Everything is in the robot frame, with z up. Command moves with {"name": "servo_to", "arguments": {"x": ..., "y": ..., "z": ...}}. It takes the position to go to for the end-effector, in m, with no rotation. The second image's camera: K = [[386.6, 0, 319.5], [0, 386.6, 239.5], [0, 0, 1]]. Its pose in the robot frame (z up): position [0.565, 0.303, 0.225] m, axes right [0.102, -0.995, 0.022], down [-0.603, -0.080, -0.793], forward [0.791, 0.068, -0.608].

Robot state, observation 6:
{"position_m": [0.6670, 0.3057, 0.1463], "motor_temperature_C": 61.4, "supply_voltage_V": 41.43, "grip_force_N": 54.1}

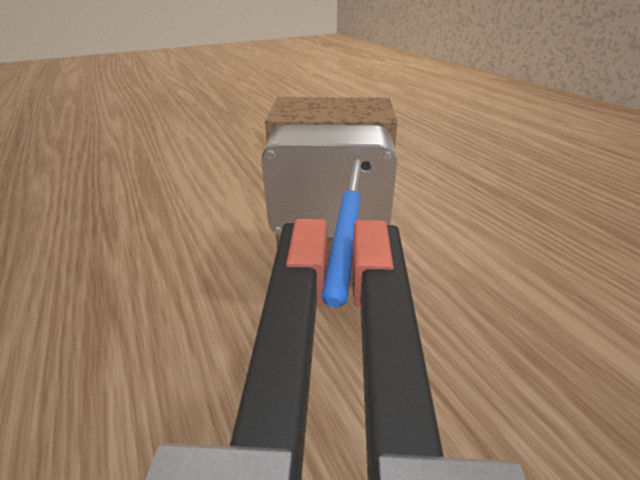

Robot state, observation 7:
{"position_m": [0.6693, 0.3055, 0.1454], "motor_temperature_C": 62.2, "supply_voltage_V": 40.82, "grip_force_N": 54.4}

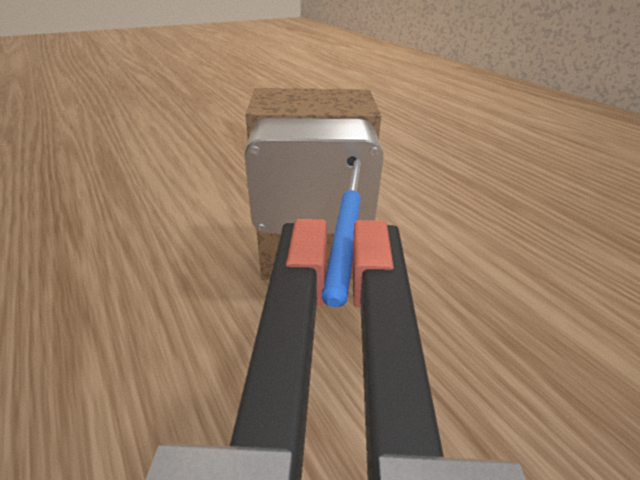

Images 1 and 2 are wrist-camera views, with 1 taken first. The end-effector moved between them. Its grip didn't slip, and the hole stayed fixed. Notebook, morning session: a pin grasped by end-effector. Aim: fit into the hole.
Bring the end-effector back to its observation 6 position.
{"name": "servo_to", "arguments": {"x": 0.6670, "y": 0.3057, "z": 0.1463}}
